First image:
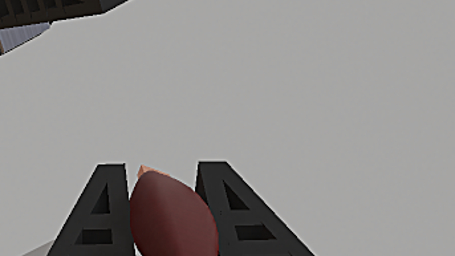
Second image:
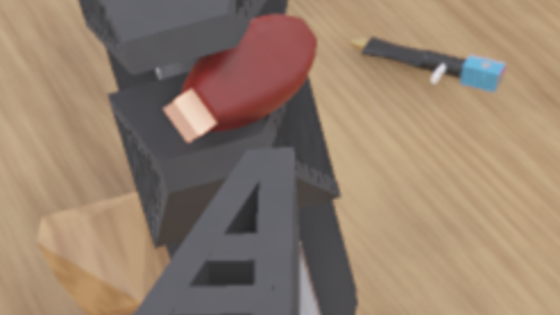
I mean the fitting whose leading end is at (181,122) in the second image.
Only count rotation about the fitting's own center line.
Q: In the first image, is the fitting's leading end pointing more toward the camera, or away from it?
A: Away
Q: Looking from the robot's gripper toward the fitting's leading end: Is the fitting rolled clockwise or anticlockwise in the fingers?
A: Clockwise
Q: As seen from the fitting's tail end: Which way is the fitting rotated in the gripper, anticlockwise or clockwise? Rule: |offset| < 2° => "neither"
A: Clockwise
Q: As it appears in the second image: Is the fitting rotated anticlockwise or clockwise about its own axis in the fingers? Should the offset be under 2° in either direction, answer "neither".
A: Anticlockwise
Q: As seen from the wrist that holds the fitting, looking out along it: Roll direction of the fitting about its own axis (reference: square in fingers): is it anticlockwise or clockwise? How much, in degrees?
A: 22° clockwise
